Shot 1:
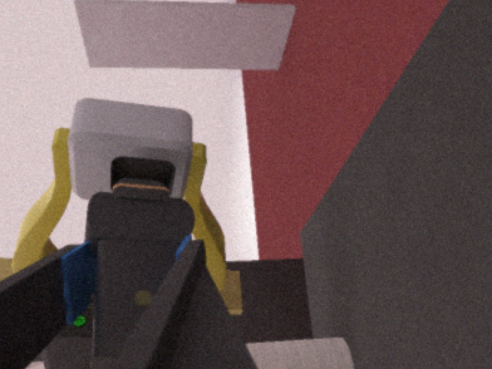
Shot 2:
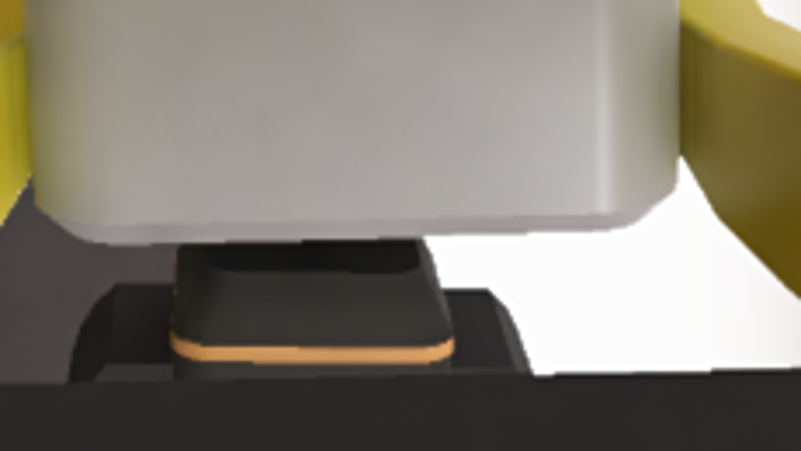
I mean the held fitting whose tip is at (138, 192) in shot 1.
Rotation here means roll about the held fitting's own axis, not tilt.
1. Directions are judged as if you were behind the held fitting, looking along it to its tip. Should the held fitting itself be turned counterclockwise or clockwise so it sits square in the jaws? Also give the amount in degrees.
Counterclockwise, 19°

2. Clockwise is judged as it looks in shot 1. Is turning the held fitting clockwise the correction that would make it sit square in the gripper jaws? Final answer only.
No
